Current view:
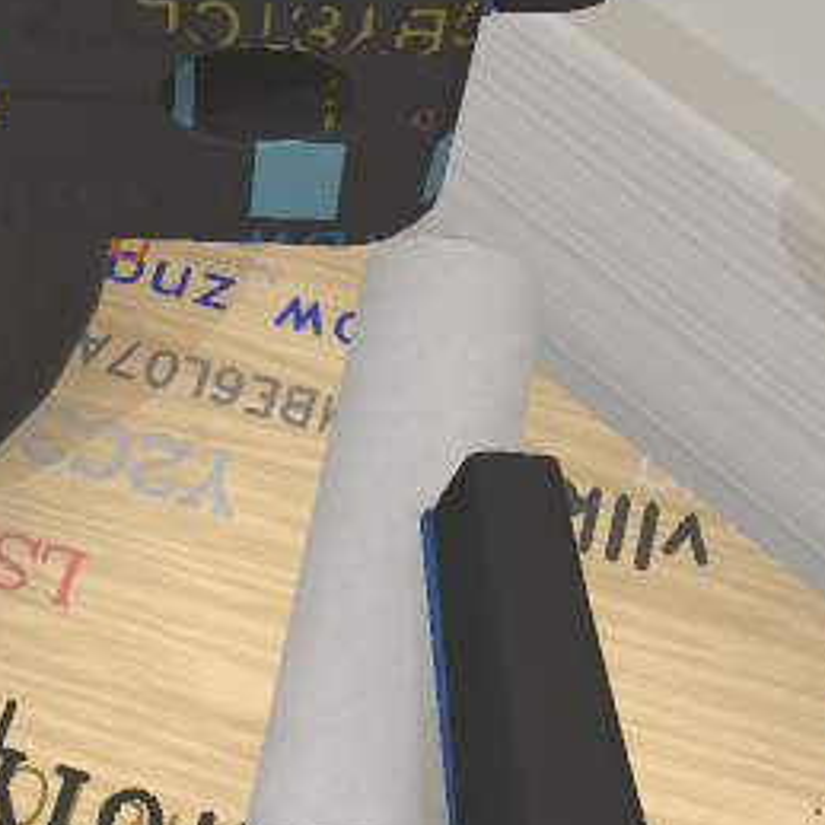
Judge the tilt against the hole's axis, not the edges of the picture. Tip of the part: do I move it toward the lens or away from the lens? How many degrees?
Toward the lens, 2°
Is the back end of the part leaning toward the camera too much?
Yes
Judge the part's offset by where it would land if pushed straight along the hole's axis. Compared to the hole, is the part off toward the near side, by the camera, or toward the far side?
Toward the far side, 3.0 mm.
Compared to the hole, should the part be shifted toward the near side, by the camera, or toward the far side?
Toward the near side, 3.0 mm.
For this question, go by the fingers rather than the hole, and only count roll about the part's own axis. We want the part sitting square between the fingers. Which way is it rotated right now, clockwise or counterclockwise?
Right now it's rotated counterclockwise, by 10°.
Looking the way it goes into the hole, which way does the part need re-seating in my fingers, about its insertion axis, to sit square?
Clockwise
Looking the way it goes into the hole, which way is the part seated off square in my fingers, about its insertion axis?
Counterclockwise
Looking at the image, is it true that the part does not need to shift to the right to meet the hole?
Yes
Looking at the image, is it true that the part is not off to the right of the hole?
No
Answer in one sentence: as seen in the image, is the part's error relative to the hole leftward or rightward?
Its error is rightward.
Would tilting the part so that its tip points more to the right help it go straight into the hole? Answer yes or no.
no
